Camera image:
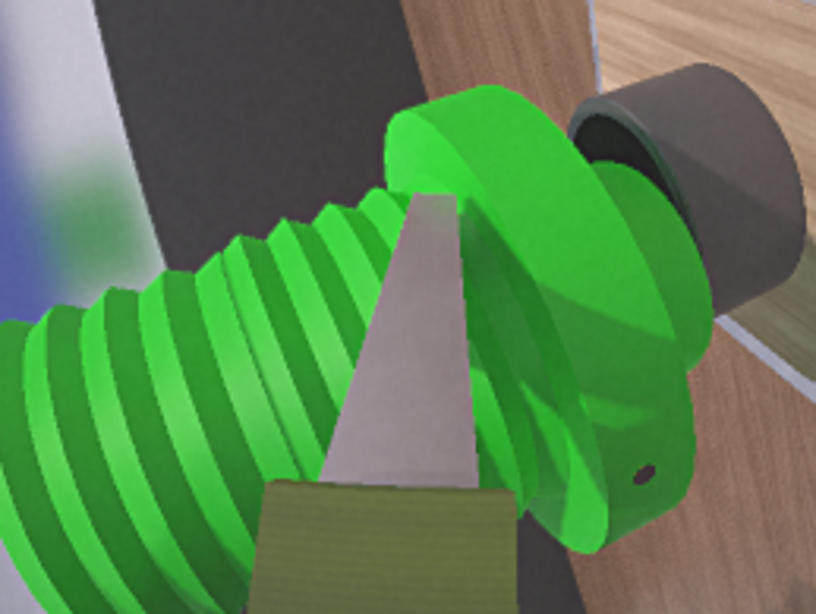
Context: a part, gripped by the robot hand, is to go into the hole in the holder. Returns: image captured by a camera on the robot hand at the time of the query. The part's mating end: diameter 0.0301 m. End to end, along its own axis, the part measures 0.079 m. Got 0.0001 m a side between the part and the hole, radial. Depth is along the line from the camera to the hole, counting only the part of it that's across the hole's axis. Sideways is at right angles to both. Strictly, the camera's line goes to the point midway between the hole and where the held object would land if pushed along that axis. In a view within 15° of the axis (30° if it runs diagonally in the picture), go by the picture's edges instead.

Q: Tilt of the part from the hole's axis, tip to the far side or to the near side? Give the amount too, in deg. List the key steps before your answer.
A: If it were straight, the part would be seen about 65° from end-on
It's seen about 64° from end-on
Its back end leans 65 - 64 = 1° to the near side, so its tip points to the far side
=> Far side, 1 deg
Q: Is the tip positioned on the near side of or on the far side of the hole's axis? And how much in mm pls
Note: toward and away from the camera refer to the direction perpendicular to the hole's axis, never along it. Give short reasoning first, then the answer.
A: Tip at x=644, y=265, hole at x=625, y=220
Gap along the axis ≈ 1.6 mm
Pushed straight in, it lands at x=654, y=261
Its miss has a component of 11.8 px to the near side
Scale that way ≈ 3.18 px/mm
Offset = 11.8 / 3.18 = 3.7 mm
=> Near side, 3.7 mm
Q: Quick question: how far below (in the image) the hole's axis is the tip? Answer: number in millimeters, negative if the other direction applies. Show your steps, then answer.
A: Tip at x=644, y=265, hole at x=625, y=220
Gap along the axis ≈ 1.6 mm
Pushed straight in, it lands at x=654, y=261
Its miss has a component of 49.3 px toward the bottom of the picture
Scale that way ≈ 7.41 px/mm
Offset = 49.3 / 7.41 = 6.7 mm
=> 6.7
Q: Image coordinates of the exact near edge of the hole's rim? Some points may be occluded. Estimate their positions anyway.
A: x=672, y=196
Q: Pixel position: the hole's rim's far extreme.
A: x=588, y=238
